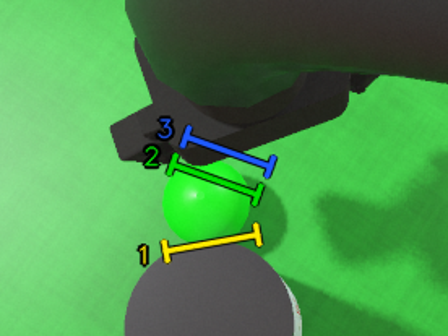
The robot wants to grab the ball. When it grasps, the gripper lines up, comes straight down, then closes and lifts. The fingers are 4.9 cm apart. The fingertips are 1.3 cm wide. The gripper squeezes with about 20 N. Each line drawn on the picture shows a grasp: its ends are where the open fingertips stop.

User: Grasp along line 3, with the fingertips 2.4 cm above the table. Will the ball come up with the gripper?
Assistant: No
